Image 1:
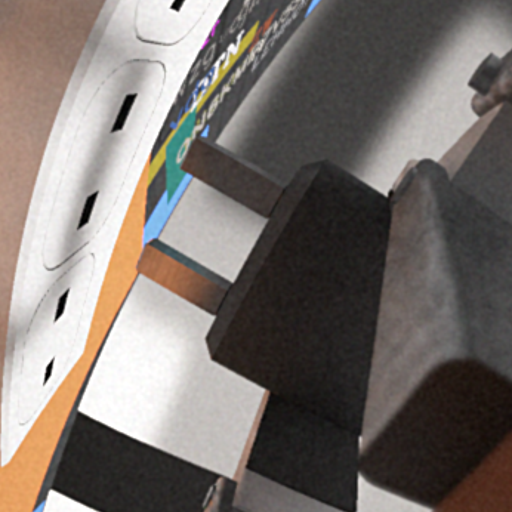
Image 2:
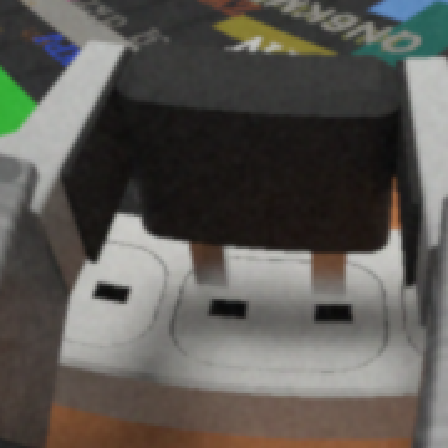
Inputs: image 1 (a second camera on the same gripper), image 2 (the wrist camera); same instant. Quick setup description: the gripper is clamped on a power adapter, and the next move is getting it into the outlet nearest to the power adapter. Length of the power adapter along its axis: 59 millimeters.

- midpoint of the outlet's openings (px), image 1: (104, 162)
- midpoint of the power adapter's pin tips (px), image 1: (164, 203)
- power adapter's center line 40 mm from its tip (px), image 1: (348, 310)
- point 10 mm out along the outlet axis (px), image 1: (144, 183)
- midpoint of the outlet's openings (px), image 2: (280, 311)
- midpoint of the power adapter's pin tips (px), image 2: (271, 285)
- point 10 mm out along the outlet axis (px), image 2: (278, 285)
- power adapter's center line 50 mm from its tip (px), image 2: (259, 109)
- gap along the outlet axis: 17 mm
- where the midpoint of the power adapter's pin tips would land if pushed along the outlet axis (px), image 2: (275, 331)
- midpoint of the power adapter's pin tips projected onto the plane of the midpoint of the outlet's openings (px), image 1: (91, 166)
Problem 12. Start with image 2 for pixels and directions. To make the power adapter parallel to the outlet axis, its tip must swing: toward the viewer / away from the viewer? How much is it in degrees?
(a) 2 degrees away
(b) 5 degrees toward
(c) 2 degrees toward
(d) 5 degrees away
b
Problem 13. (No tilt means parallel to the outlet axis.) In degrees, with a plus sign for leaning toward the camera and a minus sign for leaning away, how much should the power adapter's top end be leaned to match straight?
-5°
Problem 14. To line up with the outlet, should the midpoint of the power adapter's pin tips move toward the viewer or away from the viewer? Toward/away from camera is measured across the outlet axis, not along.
away
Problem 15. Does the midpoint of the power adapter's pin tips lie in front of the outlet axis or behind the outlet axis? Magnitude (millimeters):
in front, 6 mm
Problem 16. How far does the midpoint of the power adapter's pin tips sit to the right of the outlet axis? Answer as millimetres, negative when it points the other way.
-1
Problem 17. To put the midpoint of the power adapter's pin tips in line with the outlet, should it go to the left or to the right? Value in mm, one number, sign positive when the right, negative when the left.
+1
